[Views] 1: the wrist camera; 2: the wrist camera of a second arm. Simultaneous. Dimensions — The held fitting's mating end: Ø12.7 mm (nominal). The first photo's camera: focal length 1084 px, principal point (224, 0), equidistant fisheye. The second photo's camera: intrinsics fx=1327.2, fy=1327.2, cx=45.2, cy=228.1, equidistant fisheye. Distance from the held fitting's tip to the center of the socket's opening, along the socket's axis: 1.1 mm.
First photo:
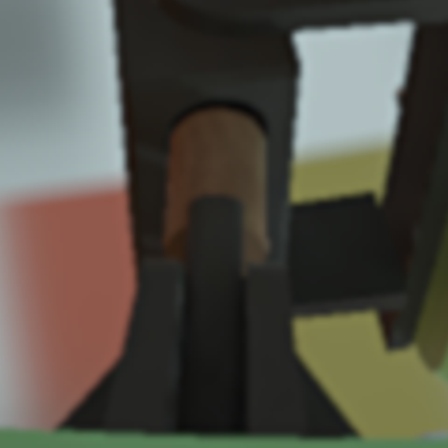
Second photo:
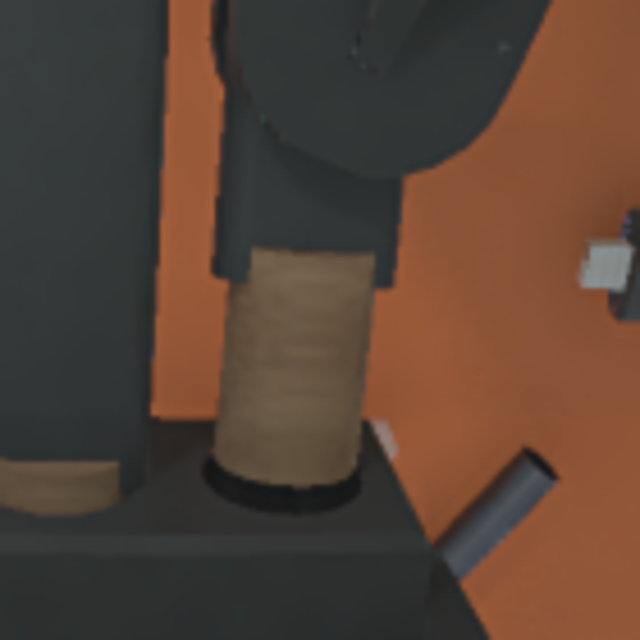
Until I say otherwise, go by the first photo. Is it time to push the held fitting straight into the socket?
No. Swing the held fitting's tail end 9° right and 4° away from the camera, pivoting on its tip. Then slide it straight in.
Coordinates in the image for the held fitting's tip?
(218, 141)
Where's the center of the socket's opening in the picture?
(217, 135)
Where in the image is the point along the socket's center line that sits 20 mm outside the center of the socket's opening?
(239, 252)
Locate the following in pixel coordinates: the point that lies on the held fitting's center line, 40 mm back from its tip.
(211, 394)
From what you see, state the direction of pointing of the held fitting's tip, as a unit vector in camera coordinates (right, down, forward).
[0.02, -0.63, 0.78]
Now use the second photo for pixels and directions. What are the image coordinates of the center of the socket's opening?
(282, 474)
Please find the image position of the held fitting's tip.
(284, 463)
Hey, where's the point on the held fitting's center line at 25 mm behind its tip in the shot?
(311, 180)
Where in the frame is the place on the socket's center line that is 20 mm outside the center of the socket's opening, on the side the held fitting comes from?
(303, 260)
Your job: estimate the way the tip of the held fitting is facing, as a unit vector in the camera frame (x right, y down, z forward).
[-0.06, 0.99, 0.15]
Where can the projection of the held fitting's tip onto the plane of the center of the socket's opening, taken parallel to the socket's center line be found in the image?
(283, 473)
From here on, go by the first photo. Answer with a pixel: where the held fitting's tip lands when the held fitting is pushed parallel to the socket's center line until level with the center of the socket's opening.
(217, 135)
